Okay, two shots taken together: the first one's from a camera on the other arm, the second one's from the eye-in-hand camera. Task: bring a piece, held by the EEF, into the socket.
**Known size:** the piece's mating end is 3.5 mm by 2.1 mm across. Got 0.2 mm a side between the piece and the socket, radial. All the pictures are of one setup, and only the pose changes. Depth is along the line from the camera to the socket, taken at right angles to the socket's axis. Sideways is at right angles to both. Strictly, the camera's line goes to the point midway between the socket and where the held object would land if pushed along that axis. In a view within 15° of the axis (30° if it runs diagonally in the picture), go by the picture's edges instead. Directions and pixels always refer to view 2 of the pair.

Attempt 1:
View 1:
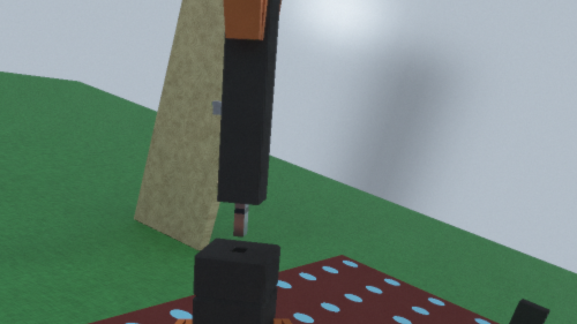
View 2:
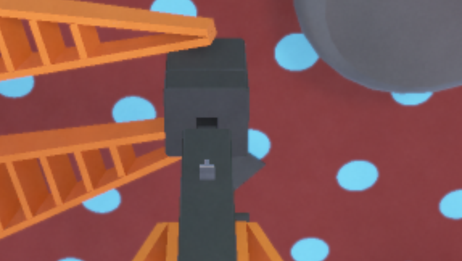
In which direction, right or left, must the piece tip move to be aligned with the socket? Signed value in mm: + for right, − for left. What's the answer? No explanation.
0.0
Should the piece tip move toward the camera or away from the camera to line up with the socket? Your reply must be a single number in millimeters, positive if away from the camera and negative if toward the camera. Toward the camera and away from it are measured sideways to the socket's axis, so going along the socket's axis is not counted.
0.0
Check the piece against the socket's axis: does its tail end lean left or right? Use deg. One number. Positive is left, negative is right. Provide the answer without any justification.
0.0
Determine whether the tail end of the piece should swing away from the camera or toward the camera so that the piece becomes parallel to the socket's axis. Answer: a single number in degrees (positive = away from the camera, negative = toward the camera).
0.0
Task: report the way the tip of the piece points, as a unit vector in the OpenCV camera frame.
[-0.01, -0.52, 0.86]

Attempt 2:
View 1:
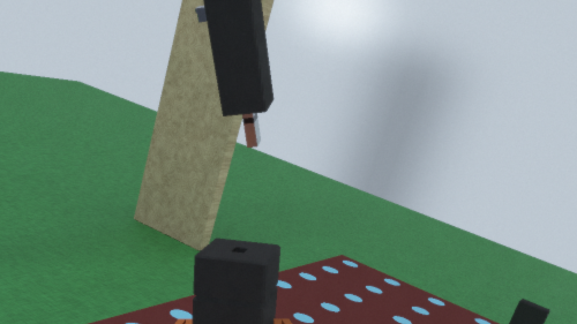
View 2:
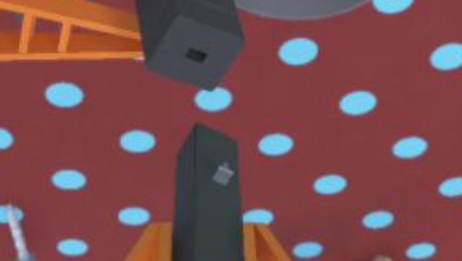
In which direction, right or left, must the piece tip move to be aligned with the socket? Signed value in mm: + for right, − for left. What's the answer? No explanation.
+1.1
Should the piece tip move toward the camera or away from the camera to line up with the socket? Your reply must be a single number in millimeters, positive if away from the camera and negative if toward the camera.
-1.3
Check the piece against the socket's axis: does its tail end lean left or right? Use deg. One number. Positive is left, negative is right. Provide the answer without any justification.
+5.4
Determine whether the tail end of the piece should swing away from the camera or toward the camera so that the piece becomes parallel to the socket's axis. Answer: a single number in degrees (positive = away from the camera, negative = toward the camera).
+16.0
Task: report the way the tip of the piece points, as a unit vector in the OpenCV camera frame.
[-0.01, -0.52, 0.86]

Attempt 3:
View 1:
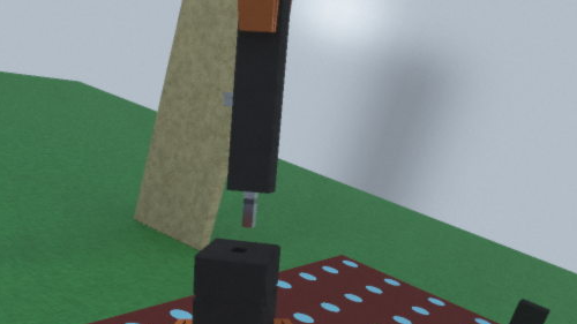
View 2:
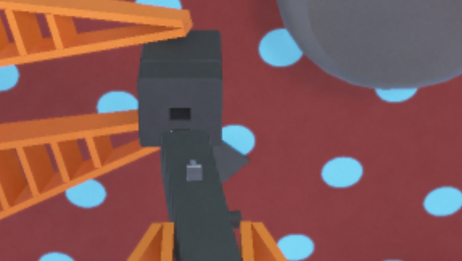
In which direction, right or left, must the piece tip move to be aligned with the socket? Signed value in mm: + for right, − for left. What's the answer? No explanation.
-0.2
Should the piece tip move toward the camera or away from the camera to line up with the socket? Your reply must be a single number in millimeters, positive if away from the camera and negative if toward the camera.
-1.6
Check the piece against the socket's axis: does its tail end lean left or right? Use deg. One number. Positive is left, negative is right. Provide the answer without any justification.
-6.6
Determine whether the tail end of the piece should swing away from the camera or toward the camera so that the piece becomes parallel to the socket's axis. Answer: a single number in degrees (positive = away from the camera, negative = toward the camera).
+0.9
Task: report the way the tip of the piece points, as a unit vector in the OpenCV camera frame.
[-0.13, -0.50, 0.85]

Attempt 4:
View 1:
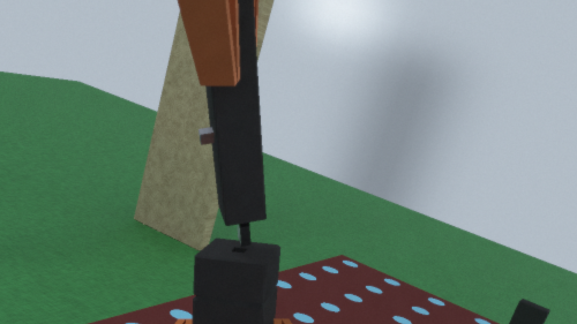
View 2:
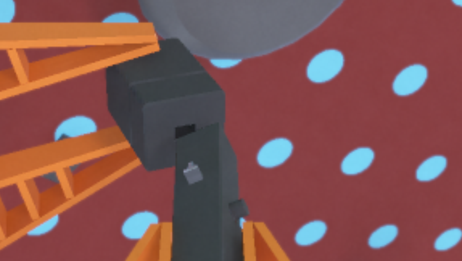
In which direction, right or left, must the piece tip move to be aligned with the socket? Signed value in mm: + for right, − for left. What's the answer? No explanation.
-3.2
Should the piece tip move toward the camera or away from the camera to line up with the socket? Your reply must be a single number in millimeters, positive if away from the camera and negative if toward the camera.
-2.2
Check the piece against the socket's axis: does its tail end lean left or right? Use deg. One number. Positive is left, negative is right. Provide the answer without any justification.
+16.4
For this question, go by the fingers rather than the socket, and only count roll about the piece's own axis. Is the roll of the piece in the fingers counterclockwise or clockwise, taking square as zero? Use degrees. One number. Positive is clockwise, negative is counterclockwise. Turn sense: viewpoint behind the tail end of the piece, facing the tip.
-24.3
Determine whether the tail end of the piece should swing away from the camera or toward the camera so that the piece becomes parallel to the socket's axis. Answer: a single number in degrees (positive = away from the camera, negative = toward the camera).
+13.8
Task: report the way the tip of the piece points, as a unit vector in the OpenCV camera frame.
[-0.01, -0.52, 0.86]
